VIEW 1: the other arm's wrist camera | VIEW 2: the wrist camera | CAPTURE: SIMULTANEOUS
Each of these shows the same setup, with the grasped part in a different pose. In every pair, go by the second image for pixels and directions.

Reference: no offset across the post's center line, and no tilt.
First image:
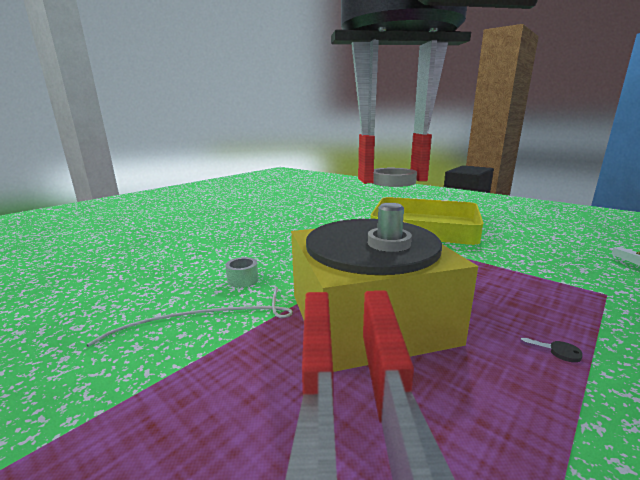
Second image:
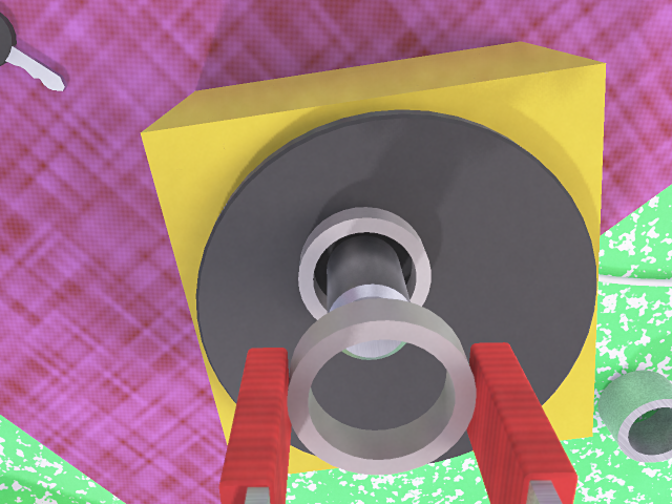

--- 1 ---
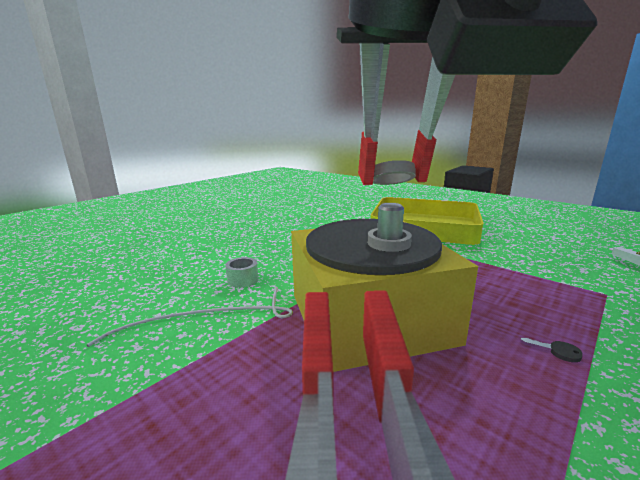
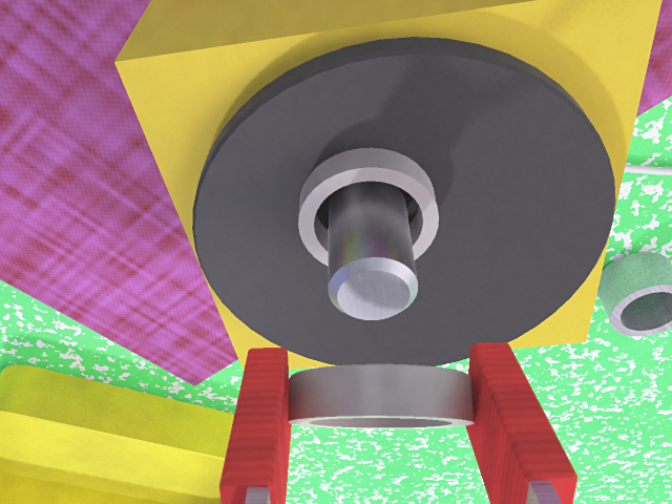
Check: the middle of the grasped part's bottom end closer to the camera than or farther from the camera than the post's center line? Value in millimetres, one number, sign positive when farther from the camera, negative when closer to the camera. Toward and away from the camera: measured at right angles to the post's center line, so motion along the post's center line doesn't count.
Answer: 0.9

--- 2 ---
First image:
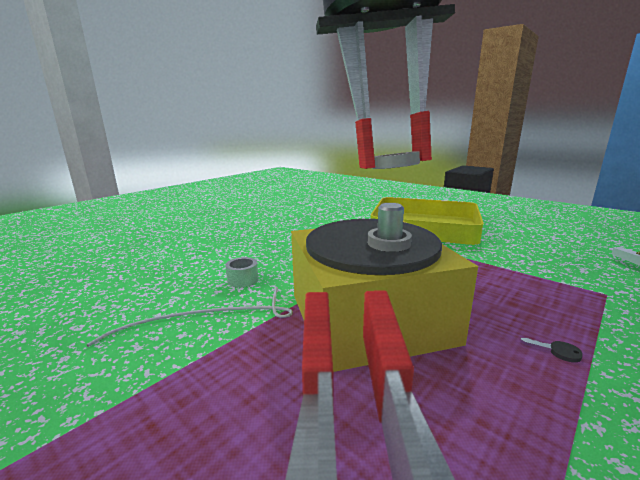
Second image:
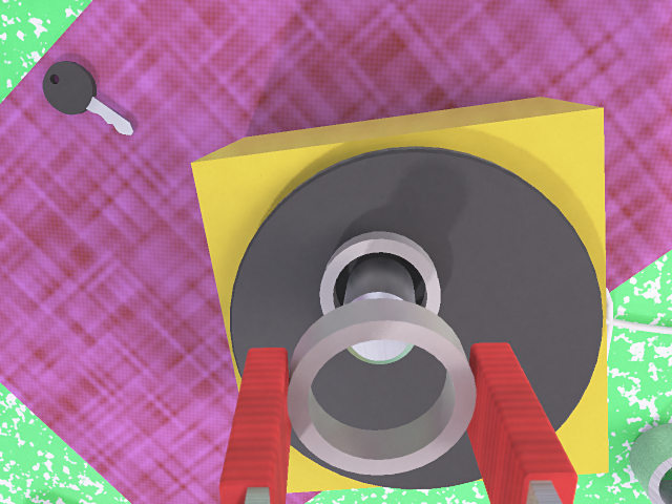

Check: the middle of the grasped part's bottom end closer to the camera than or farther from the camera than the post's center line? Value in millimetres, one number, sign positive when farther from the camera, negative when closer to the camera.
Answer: -5.1

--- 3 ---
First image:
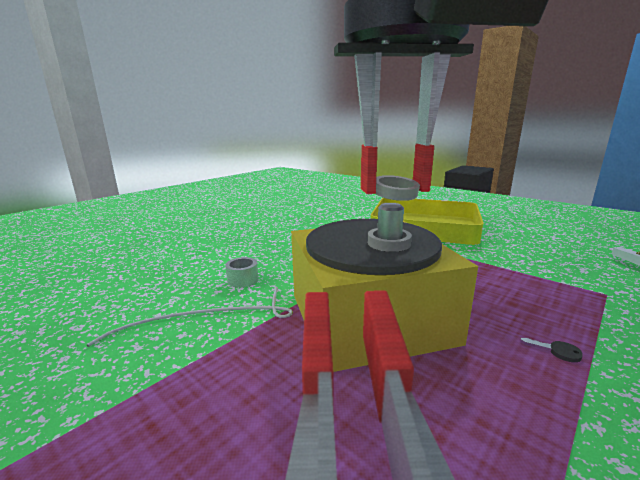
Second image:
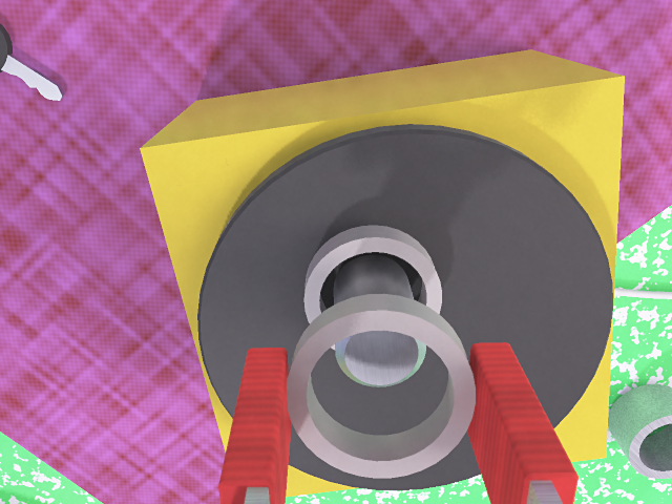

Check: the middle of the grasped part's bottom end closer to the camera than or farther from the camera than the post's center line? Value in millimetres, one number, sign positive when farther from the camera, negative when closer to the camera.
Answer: -2.2
